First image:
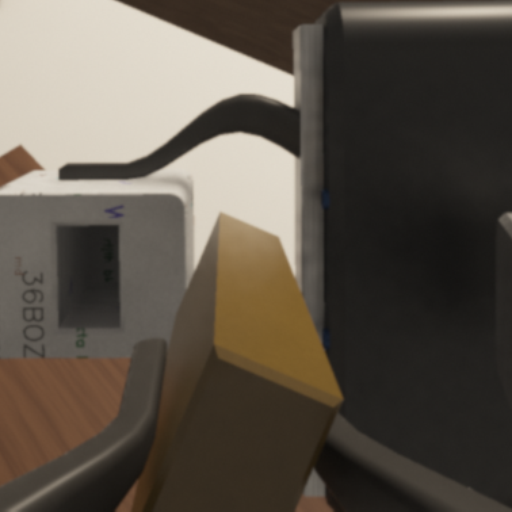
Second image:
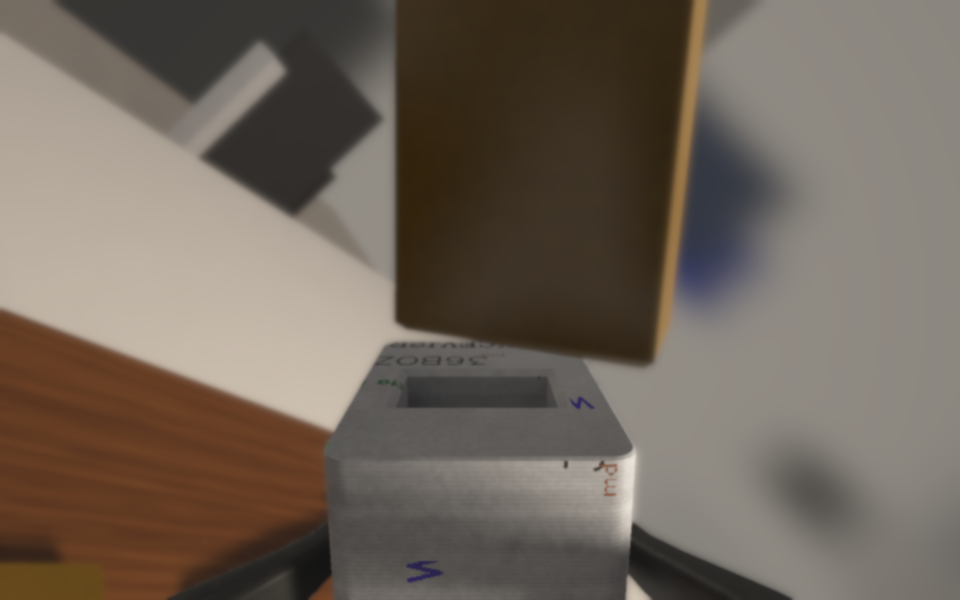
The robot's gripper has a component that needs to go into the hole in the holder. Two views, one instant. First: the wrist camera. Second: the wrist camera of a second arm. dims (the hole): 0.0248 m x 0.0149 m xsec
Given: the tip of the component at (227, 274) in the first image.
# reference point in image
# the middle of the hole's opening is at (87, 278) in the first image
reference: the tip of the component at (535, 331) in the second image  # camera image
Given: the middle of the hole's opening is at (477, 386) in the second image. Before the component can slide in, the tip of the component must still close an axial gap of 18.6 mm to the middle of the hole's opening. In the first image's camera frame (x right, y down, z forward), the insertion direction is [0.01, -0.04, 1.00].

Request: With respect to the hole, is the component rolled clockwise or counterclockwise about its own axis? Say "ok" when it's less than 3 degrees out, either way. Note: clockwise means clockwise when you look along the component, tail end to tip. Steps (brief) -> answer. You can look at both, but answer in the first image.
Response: Across its tip, its midline runs from (201, 263) to (253, 285)
Matched to the hole, that would run from (199, 274) to (255, 273)
So it's rolled about 24° clockwise
Answer: Clockwise

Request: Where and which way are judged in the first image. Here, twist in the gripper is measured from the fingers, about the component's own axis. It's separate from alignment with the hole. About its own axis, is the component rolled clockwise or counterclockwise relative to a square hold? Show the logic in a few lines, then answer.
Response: Across its tip, its midline runs from (201, 263) to (253, 285)
Square in the fingers, that would run from (199, 274) to (255, 273)
So it's rolled about 24° clockwise
Answer: Clockwise

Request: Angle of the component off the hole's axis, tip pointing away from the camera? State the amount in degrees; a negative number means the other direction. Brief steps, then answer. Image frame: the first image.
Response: Tip at (227, 274)
50 mm back along its center line: (228, 357)
If it were straight, that would be at (228, 369)
The difference has a component of 12.0 px closer to the camera
At about 6.92 px/mm, that's 12.0 / 6.92 = 1.7 mm
Its tail end leans asin(1.7 / 50) = 2° that way, so its tip points farther from the camera
Answer: 2

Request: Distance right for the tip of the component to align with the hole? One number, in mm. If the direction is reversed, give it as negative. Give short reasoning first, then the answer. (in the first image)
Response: Tip at (227, 274), hole at (87, 278)
Gap along the axis ≈ 18.6 mm
Pushed straight in, it lands at (227, 252)
Its miss has a component of 123.0 px right
Scale that way ≈ 4.25 px/mm
Offset = 123.0 / 4.25 = 28.9 mm
Answer: -28.9

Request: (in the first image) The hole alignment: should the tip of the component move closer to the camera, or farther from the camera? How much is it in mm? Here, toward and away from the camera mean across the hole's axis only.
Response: Farther, 16.9 mm
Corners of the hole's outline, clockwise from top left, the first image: (55, 226), (118, 225), (120, 329), (57, 330)
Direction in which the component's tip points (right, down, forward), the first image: [0.01, -0.01, 1.00]
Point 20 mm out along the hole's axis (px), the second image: (477, 264)
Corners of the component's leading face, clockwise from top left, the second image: (406, 329), (460, 305), (659, 333), (643, 368)
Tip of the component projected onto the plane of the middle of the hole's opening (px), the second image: (531, 504)
